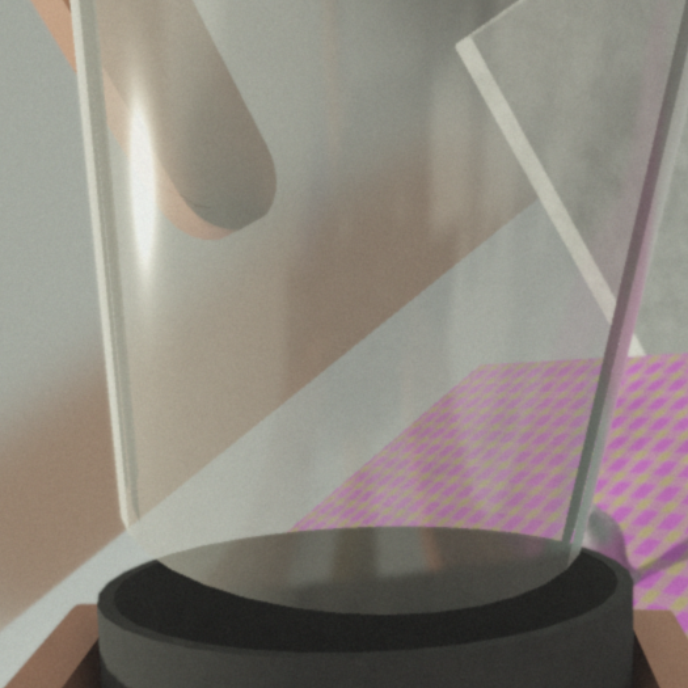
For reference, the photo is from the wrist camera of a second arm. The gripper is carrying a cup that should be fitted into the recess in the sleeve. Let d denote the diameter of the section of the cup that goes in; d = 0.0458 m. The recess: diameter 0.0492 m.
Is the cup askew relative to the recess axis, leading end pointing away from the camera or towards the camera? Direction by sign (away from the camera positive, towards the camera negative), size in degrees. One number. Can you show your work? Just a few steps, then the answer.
If it were straight, the cup would be seen about 80° from end-on
It's seen about 67° from end-on
Its rear end leans 80 - 67 = 13° towards the camera, so its leading end points away from the camera
Final answer: 13
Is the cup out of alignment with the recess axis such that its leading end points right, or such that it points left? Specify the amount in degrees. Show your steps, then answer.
Leading end at [356, 503]
30 mm back along its center line: [378, 200]
If it were straight, that would be at [347, 199]
The difference has a component of 30.2 px right
At about 10.65 px/mm, that's 30.2 / 10.65 = 2.8 mm
Its rear end leans asin(2.8 / 30) = 5° that way, so its leading end points left
Final answer: Left, 5°
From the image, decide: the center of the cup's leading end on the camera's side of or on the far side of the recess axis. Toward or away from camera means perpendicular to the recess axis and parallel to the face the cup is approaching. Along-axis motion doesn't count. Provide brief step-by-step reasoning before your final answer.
Leading end at [356, 503], recess at [368, 576]
Gap along the axis ≈ 7.1 mm
Pushed straight in, it lands at [358, 572]
Its miss has a component of 4.0 px away from the camera
Scale that way ≈ 2.33 px/mm
Offset = 4.0 / 2.33 = 1.7 mm
Final answer: Far side
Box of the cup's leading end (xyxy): [121, 429, 582, 613]
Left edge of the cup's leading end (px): [125, 490]
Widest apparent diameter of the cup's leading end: 462 px
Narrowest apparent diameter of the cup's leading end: 182 px
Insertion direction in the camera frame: [0.02, 0.99, 0.13]
